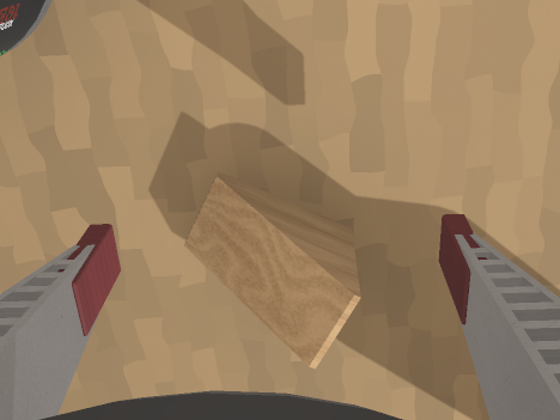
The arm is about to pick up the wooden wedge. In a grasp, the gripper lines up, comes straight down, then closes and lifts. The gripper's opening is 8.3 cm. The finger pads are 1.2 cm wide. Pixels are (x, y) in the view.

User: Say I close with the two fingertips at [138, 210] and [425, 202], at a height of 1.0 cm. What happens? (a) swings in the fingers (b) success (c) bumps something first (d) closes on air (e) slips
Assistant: e
